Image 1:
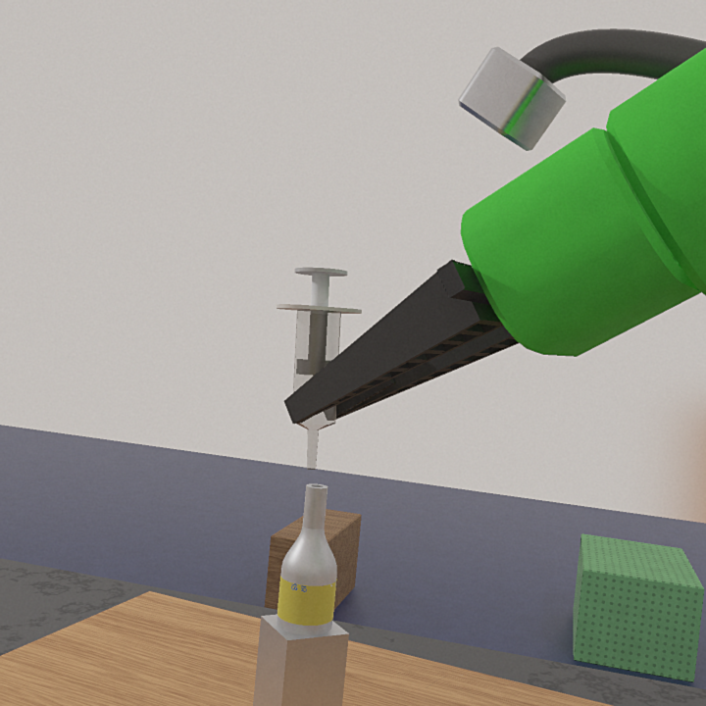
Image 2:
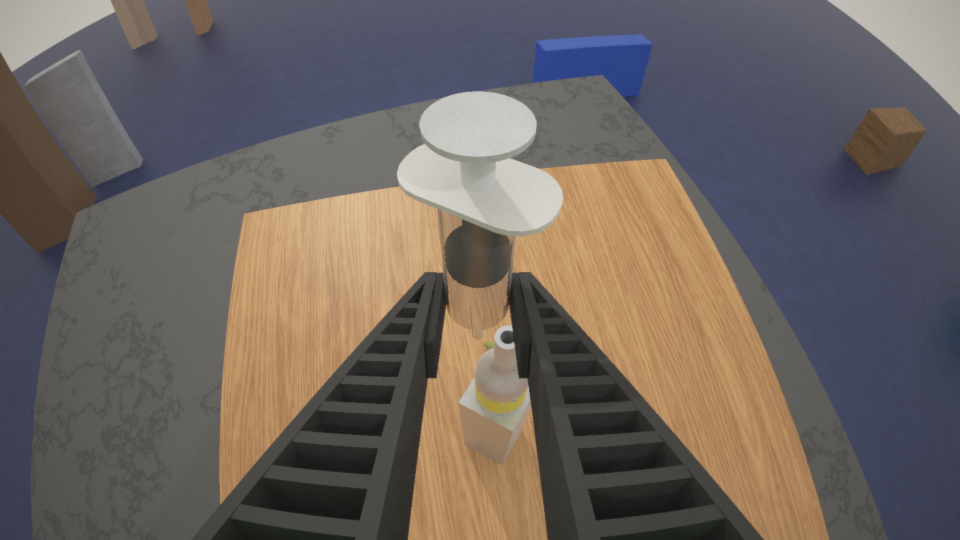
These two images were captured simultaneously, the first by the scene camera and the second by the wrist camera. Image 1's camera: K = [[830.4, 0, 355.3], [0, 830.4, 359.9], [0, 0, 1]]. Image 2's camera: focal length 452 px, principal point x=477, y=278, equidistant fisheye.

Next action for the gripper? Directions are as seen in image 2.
Tilt the held object's upper end 3° to the near side, pivoting on its bottom. Move the held object 10.1 mm right and 4.2 mm to the far side. Then guide it straight in.
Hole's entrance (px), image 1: x=317, y=486
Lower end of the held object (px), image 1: x=311, y=469
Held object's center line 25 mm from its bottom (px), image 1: x=314, y=407
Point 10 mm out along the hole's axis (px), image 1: x=319, y=462
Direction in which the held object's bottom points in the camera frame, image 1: [-0.05, 1.00, 0.01]
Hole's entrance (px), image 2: x=507, y=337
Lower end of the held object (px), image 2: x=477, y=335
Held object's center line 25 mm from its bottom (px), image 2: x=477, y=291
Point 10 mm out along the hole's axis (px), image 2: x=509, y=324
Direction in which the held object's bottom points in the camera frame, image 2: [0.00, 0.58, 0.81]
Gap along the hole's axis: 8.8 mm
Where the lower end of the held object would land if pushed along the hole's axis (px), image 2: x=477, y=346
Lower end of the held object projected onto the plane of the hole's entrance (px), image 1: x=309, y=490
